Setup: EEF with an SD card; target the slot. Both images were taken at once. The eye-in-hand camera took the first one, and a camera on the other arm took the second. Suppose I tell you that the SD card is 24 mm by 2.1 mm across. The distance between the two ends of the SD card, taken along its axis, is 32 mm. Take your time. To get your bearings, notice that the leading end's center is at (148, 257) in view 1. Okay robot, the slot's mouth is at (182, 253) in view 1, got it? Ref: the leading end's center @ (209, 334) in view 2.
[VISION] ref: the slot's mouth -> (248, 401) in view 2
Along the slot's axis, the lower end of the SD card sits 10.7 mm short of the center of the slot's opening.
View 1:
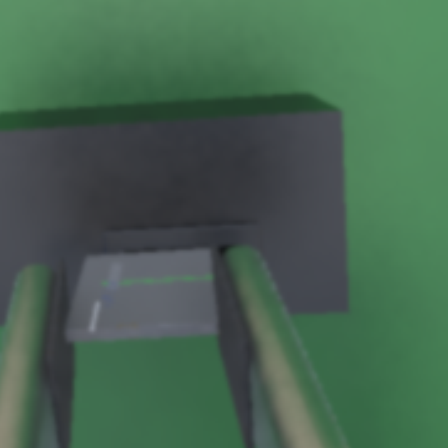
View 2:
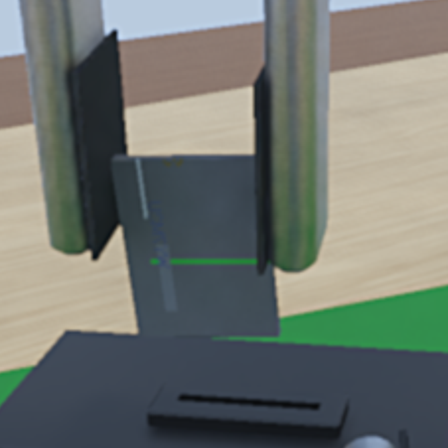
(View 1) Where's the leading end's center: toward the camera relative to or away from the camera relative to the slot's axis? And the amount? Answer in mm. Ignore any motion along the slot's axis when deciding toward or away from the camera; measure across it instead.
Toward, 2.8 mm
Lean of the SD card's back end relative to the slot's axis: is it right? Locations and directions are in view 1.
No
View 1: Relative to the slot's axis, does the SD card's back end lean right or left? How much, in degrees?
Left, 2 degrees
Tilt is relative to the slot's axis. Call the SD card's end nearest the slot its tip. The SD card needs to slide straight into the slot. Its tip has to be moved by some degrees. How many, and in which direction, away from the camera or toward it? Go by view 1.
4 degrees, away from the camera.
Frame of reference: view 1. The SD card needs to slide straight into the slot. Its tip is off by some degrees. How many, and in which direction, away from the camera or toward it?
4 degrees, toward the camera.
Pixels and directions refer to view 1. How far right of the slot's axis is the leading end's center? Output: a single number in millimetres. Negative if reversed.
-6.9
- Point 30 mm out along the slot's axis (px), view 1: (189, 305)
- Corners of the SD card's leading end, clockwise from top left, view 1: (86, 256), (209, 248), (210, 258), (87, 266)
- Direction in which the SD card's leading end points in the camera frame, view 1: [0.11, -0.19, 0.98]
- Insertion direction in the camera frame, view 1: [0.08, -0.13, 0.99]
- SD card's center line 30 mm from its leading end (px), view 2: (188, 168)
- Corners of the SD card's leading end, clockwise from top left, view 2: (141, 330), (281, 332), (278, 338), (138, 337)
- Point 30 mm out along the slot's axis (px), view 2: (240, 235)
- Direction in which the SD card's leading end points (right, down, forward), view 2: [0.05, 0.91, 0.42]
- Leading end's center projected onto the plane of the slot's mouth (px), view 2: (213, 390)
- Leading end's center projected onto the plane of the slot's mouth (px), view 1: (148, 241)
